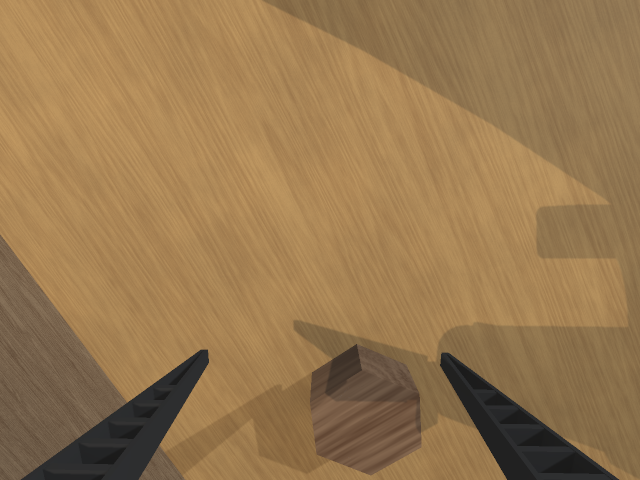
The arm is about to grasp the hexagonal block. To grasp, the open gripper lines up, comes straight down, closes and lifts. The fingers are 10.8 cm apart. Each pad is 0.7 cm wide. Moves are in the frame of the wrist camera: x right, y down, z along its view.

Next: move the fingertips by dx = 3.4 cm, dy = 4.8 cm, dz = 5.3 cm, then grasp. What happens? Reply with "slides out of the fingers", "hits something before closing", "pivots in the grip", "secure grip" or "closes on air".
secure grip

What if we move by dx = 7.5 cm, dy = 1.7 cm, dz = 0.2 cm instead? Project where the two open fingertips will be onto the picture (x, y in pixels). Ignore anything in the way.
[367, 390] and [598, 394]
